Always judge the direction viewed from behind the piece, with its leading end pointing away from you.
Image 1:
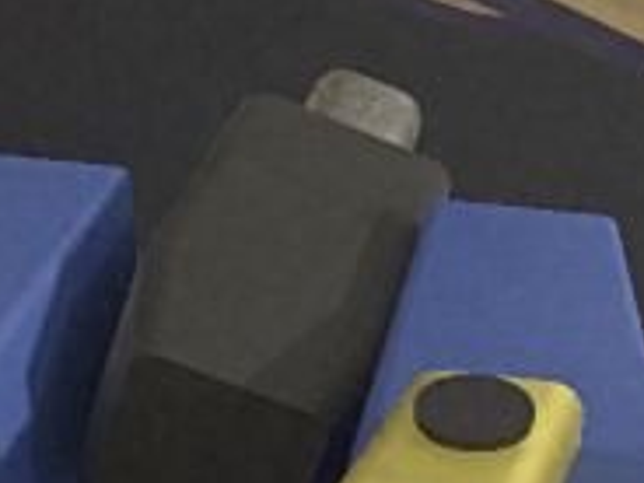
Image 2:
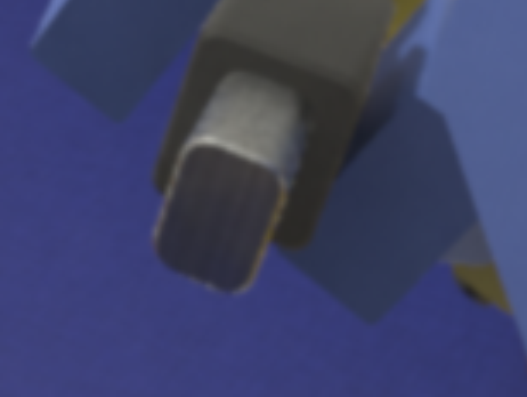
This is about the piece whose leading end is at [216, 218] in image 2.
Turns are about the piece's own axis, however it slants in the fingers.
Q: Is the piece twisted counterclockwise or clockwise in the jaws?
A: clockwise
